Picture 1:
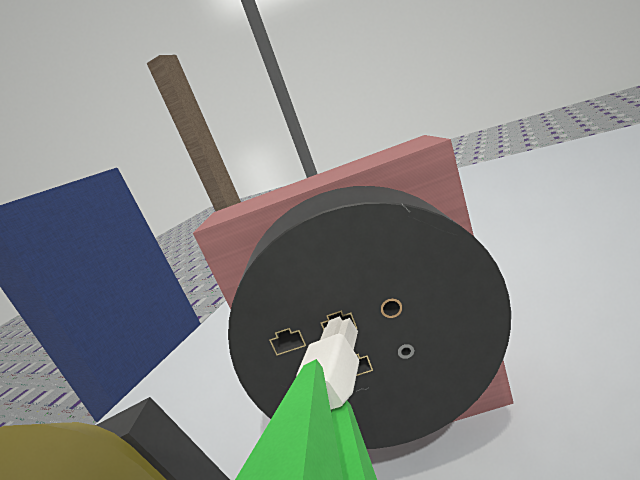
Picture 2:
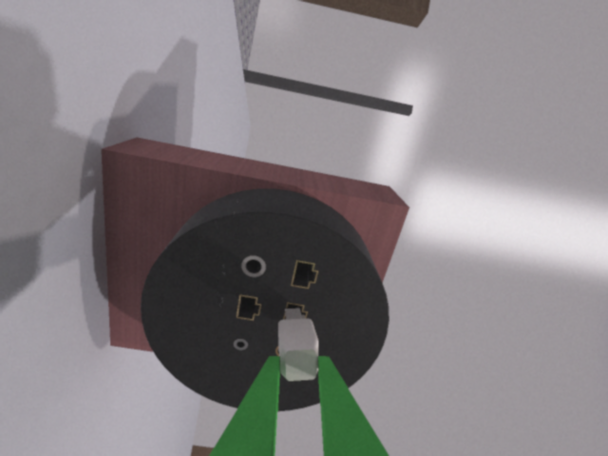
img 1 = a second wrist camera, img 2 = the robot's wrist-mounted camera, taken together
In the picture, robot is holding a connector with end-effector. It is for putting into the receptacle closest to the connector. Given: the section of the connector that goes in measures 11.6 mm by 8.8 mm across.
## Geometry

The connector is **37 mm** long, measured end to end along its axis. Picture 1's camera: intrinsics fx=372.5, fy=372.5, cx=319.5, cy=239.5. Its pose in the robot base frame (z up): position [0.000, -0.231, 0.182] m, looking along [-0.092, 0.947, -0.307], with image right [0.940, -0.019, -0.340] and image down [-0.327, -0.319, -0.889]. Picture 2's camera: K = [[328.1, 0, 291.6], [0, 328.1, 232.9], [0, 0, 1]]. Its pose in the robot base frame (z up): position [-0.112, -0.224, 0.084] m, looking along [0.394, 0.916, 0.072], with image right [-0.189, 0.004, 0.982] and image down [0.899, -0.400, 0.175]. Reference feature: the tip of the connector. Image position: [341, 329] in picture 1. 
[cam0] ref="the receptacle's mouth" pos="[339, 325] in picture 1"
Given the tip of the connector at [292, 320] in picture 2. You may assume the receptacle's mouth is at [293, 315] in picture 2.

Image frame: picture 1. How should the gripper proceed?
Swing the connector's tail end 15.5 degrees right, pivoting on its tip. Roll it 11.5 degrees clockwise, as seen from its tail end. Move the connector 0.7 mm left. Then slide it straight in.
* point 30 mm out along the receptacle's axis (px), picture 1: [346, 374]
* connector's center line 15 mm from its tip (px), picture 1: [333, 353]
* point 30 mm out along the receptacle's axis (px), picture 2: [292, 365]
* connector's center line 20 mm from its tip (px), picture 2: [296, 341]
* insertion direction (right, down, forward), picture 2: [0.01, -0.41, 0.91]
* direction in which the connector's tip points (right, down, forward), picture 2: [-0.08, -0.17, 0.98]
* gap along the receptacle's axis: 2.9 mm
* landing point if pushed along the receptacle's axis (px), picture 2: [292, 316]
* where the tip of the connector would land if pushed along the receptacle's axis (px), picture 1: [340, 325]

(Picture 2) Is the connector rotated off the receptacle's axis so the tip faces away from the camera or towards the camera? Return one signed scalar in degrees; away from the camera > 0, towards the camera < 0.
+14.8
